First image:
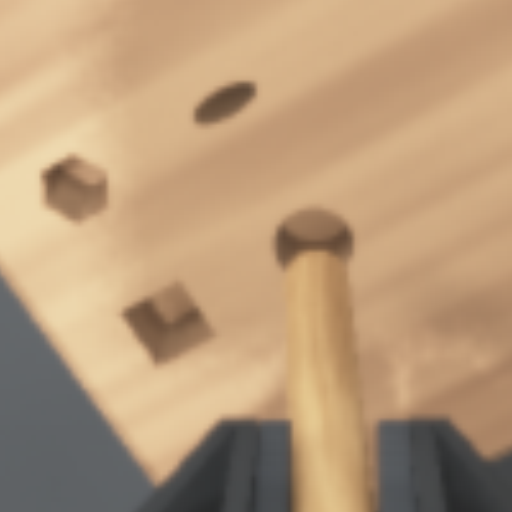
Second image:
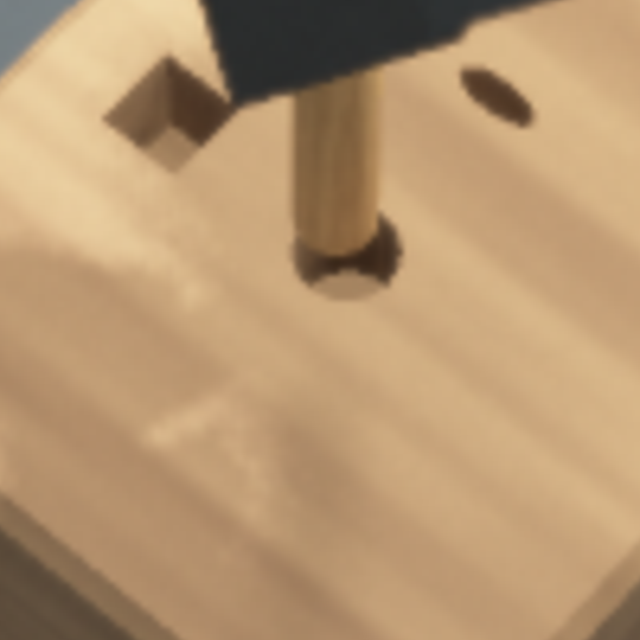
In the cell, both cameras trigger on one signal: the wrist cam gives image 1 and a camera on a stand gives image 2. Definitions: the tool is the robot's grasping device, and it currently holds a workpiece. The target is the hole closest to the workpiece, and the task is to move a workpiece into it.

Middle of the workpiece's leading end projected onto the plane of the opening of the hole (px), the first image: (317, 253)
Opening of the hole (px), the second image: (346, 251)
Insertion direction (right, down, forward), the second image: [-0.02, 0.57, 0.82]

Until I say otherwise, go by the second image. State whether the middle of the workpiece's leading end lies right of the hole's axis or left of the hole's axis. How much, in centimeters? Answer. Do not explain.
Left, 0.1 cm

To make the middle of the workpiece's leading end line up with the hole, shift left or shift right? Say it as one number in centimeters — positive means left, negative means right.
-0.1
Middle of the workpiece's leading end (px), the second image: (335, 215)
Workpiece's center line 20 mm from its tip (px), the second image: (337, 85)
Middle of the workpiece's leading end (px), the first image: (316, 280)
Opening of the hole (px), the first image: (313, 245)
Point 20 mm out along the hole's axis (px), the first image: (311, 331)
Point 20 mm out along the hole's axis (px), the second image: (344, 115)
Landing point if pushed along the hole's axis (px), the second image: (336, 259)
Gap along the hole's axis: 0.7 cm
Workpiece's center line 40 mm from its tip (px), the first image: (331, 491)

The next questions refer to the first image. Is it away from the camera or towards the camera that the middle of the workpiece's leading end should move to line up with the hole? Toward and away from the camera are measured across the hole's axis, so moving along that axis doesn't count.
Towards

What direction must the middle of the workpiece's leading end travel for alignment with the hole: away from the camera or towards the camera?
Towards
